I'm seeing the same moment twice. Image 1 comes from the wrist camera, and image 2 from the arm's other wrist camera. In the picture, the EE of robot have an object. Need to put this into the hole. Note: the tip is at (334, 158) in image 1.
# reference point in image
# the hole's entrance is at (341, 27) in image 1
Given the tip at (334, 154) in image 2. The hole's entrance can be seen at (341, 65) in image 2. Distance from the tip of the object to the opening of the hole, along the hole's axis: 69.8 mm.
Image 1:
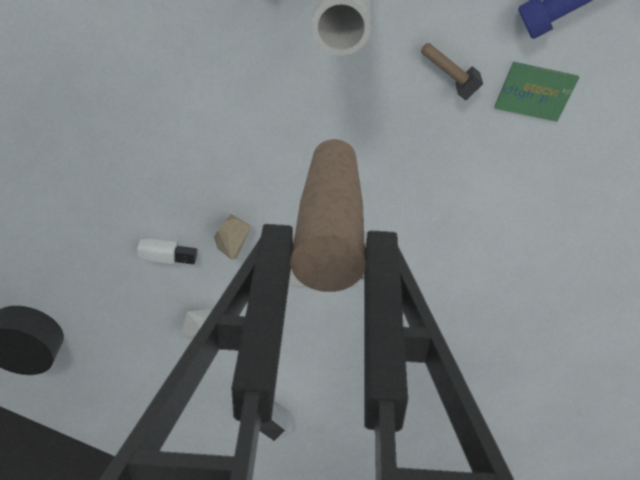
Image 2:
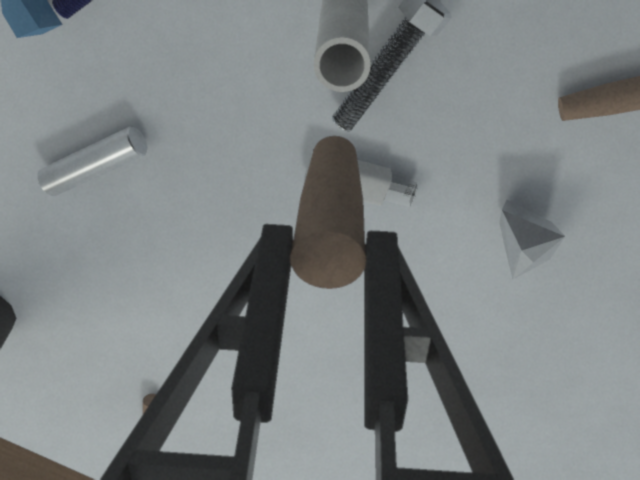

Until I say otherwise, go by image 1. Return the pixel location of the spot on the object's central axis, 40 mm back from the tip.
(328, 261)

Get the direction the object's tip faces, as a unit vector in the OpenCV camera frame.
[0.05, -0.63, 0.78]

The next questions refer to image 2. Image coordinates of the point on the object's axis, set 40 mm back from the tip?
(328, 257)

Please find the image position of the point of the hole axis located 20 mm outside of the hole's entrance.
(340, 90)

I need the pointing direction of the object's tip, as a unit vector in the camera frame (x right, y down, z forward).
[0.05, -0.63, 0.78]

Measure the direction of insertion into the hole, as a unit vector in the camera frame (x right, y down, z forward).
[0.04, -0.61, 0.79]

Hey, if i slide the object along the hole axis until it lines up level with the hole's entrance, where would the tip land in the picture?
(340, 50)

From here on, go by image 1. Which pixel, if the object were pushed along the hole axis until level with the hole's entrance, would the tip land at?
(342, 42)

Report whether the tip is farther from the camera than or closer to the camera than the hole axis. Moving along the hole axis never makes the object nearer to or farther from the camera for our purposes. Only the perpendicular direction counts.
farther

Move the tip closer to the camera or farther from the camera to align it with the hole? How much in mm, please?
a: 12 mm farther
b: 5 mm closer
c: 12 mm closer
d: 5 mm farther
b

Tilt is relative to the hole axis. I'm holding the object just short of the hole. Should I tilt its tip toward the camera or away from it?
Toward the camera.

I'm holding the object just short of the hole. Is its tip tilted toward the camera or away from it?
Away from the camera.

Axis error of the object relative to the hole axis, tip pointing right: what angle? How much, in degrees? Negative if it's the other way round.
0
